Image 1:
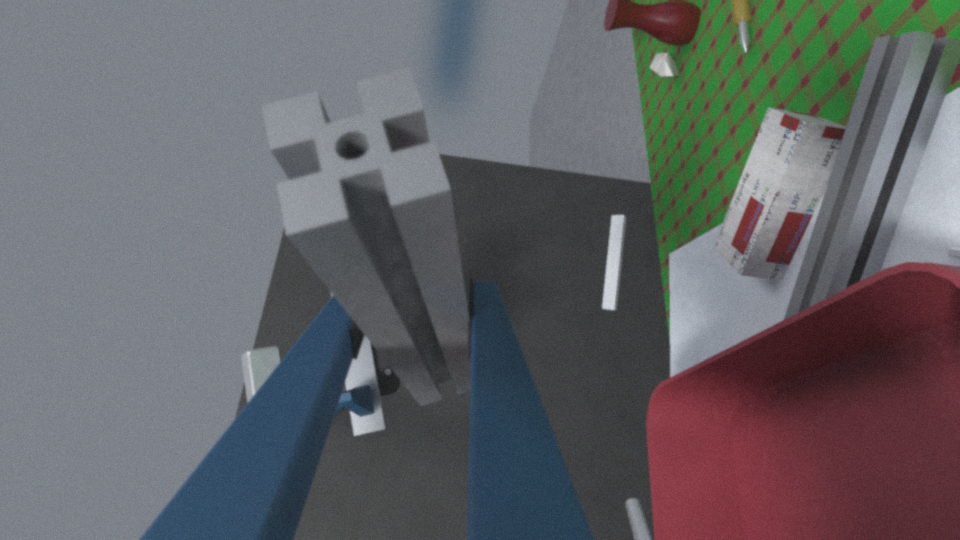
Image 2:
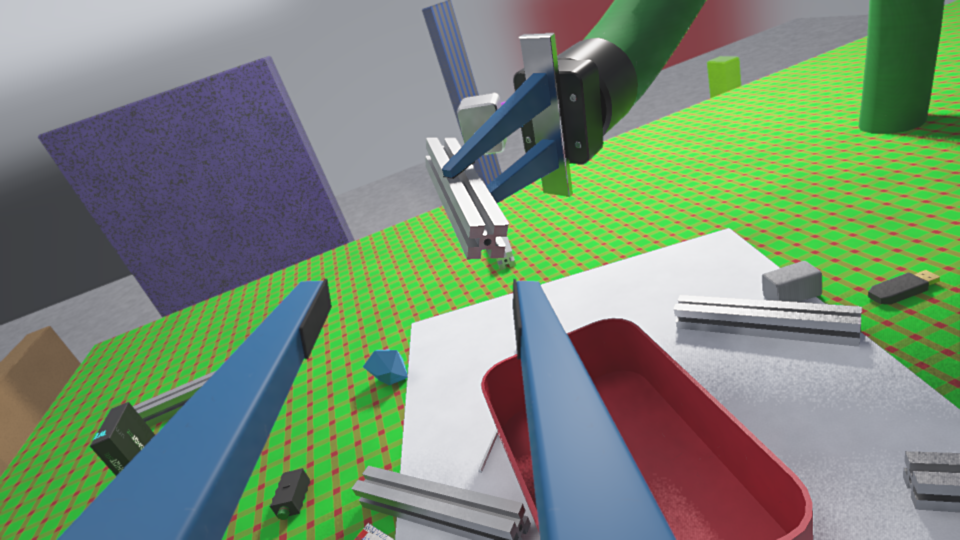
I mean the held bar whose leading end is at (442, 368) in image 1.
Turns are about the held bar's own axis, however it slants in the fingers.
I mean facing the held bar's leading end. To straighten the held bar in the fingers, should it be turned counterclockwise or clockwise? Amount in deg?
Counterclockwise, 17°
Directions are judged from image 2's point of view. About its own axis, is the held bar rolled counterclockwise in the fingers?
No
